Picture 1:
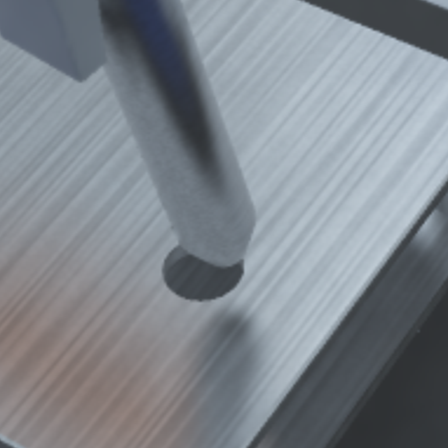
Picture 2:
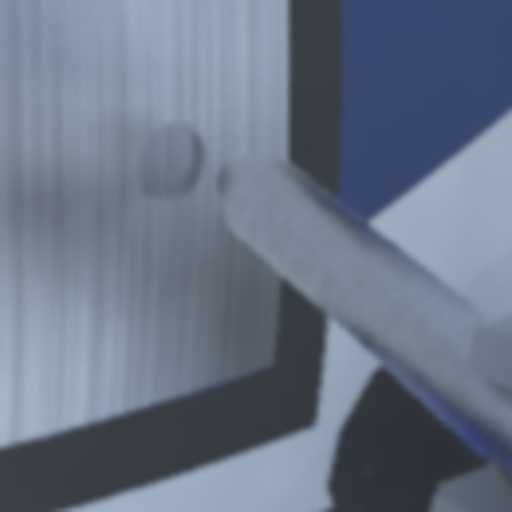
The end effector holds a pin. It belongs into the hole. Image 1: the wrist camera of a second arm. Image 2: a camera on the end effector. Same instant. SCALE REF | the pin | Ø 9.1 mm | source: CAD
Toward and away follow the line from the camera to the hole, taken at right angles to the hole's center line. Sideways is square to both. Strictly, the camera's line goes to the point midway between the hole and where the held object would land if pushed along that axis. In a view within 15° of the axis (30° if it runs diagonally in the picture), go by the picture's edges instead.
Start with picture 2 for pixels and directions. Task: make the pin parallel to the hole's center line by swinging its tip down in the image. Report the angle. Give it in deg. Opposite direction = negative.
+10.0
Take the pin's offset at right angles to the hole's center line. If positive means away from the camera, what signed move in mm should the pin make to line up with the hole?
-3.8 mm
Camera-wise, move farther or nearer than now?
Nearer
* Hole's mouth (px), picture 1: (203, 268)
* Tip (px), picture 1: (225, 247)
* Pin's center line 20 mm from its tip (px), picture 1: (186, 149)
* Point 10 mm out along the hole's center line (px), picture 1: (195, 212)
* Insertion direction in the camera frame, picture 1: [0.05, 0.65, 0.76]
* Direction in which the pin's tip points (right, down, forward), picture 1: [0.17, 0.52, 0.84]
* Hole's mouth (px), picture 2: (171, 163)
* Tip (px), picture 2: (234, 175)
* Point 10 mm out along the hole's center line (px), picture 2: (220, 185)
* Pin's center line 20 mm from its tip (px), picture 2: (339, 261)
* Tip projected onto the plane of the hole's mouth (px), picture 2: (200, 161)
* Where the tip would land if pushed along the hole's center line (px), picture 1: (229, 285)
